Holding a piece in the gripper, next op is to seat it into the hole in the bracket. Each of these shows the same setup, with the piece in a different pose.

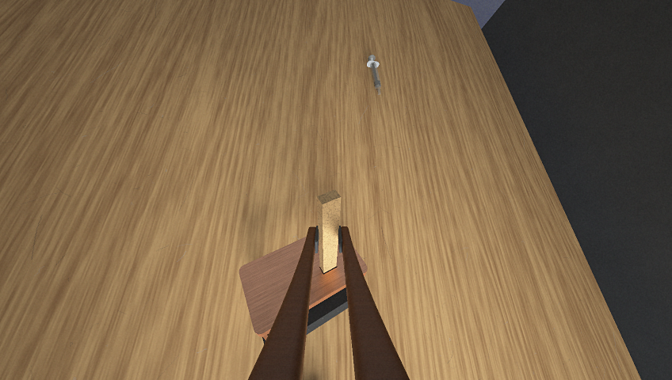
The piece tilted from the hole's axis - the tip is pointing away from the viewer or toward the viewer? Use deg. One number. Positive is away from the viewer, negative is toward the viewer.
0
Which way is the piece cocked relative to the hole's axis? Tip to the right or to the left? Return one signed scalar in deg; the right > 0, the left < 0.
0
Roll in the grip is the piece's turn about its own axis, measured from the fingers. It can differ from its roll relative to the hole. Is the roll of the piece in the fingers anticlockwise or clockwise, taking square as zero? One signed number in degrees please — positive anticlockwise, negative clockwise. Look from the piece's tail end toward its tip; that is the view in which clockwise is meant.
29
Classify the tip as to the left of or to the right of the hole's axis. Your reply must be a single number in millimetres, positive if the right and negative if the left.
-0.1
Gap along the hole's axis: 0.2 mm

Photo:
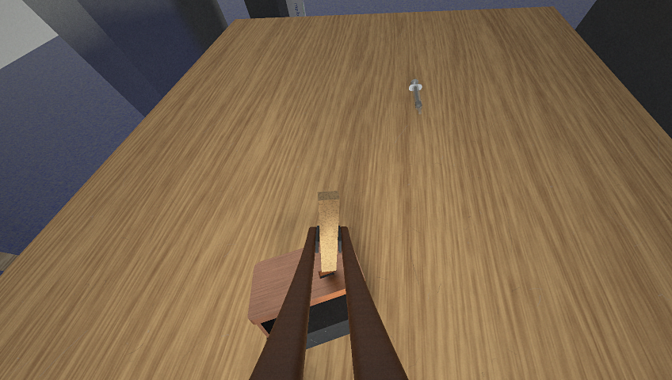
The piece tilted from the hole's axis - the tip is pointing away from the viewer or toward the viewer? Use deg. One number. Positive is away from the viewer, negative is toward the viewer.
14
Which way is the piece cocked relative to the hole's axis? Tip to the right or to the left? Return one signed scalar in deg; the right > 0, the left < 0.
-9
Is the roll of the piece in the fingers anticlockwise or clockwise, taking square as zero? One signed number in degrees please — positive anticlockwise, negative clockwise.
5
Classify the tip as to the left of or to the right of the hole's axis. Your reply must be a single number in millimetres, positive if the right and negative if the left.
3.1
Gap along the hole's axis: 5.4 mm

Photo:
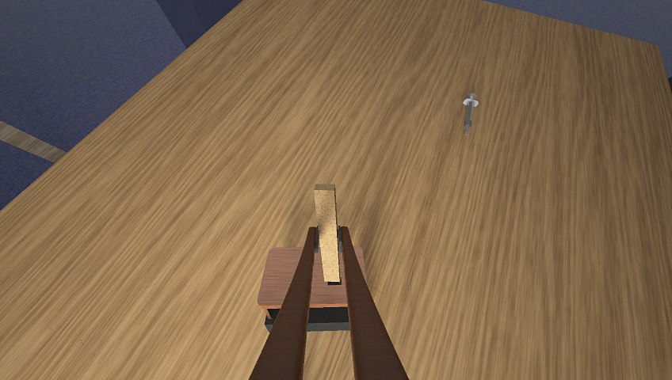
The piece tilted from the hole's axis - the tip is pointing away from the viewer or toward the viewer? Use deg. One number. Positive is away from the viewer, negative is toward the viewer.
-9
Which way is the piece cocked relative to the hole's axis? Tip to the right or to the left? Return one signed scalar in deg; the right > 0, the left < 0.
3
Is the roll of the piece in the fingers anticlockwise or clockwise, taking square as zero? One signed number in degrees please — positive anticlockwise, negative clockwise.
-6
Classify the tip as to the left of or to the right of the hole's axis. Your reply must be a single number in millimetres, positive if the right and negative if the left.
-1.9
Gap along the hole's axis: 24.6 mm

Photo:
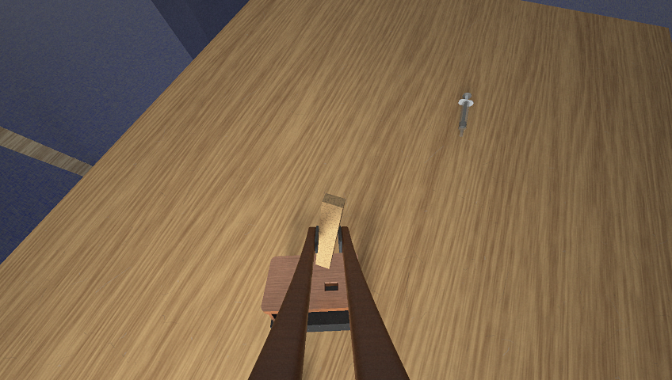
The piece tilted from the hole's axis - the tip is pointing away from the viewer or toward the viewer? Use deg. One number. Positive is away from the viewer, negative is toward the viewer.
7
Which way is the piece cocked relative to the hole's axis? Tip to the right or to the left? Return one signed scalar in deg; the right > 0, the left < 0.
-8
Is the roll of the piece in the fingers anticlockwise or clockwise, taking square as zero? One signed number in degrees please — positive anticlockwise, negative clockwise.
-18
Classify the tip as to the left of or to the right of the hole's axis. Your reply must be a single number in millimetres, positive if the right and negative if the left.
-3.6
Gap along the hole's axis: 44.6 mm

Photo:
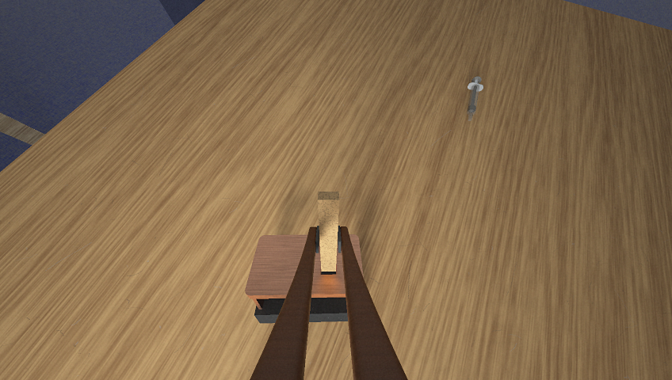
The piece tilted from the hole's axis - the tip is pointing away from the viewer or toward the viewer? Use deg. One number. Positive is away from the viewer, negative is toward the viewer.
0
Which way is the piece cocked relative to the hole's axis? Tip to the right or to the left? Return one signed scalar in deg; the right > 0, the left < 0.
0
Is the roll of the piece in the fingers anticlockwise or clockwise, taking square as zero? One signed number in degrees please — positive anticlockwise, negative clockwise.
0
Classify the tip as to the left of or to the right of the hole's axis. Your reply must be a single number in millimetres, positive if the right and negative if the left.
0.0
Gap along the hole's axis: 4.3 mm

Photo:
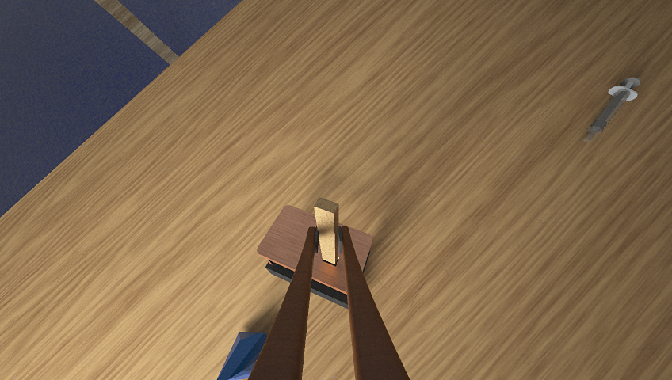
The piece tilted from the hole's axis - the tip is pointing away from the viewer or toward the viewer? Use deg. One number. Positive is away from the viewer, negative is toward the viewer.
0
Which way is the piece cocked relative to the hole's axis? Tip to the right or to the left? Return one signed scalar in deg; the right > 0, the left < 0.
0
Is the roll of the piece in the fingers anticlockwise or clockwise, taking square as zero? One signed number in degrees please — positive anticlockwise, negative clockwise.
-23
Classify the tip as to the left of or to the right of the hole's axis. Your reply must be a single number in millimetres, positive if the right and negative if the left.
-0.1
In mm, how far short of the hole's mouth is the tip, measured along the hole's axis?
Hard to tell from this far: probably 0 to 21 mm. A closer look would help.
